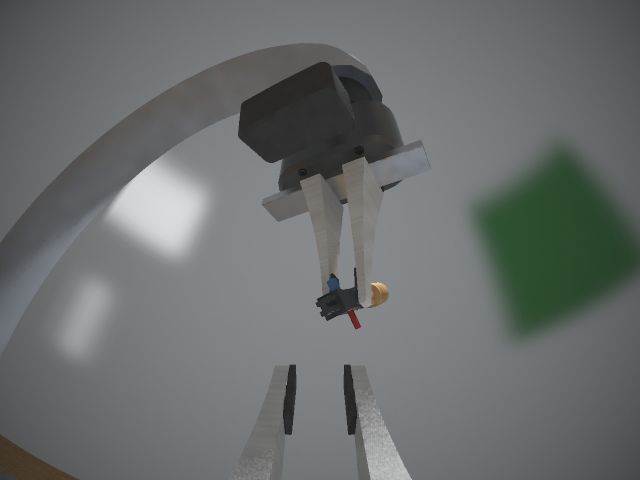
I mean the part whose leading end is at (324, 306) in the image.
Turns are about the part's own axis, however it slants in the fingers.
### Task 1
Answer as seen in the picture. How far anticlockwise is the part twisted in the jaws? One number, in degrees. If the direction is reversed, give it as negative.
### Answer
14.4

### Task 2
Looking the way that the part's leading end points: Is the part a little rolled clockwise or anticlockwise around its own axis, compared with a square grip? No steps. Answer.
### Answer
Clockwise

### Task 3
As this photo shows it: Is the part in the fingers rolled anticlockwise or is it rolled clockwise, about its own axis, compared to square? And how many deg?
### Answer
14.4° anticlockwise

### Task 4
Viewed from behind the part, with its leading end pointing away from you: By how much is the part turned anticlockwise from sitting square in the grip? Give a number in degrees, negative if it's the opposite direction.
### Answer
-14.4
